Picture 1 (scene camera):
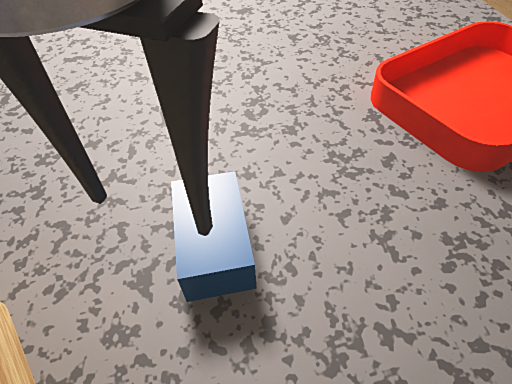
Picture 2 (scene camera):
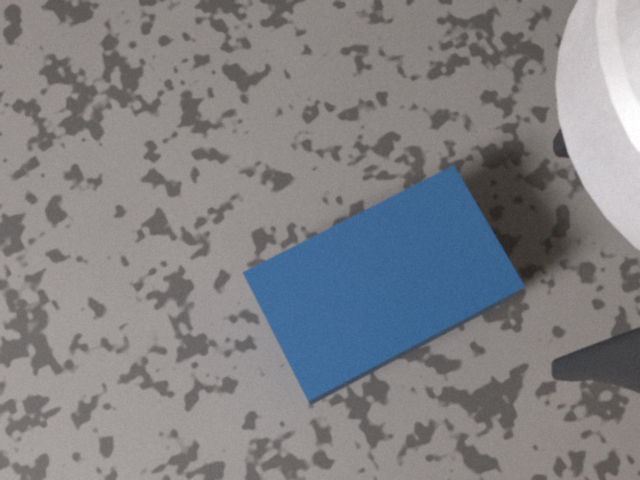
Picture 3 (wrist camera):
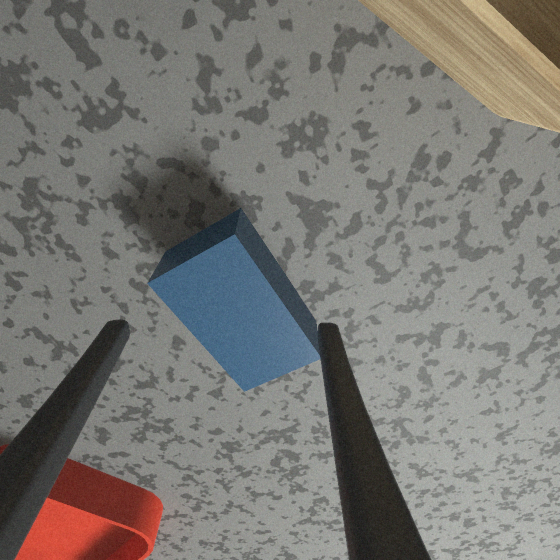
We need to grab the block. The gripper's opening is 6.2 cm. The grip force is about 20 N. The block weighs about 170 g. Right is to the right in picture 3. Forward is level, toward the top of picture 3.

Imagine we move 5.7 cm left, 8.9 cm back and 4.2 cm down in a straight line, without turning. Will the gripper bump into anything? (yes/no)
no
